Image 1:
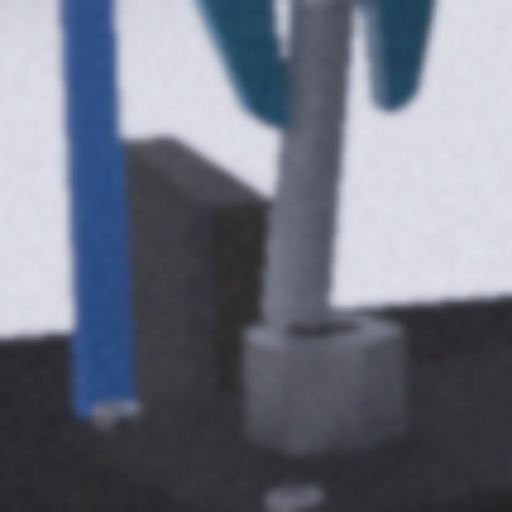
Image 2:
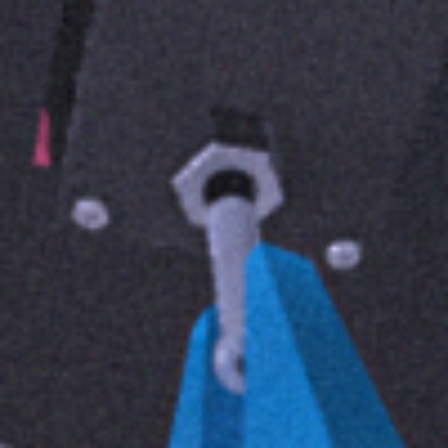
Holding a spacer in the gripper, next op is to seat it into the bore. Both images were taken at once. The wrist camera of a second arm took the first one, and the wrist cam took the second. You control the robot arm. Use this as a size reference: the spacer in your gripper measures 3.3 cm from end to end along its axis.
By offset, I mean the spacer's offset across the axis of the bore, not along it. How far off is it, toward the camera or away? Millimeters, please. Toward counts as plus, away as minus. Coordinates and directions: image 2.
-3.4 mm
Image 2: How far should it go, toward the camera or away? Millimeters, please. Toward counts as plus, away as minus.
+3.4 mm
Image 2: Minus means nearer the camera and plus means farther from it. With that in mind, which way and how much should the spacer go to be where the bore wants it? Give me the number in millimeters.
-3.4 mm
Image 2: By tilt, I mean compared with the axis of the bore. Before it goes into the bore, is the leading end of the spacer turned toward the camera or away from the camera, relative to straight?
away
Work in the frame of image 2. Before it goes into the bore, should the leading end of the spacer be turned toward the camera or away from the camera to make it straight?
toward
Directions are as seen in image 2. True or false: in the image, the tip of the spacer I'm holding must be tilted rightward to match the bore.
True
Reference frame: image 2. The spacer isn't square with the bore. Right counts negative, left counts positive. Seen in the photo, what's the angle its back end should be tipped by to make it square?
3°
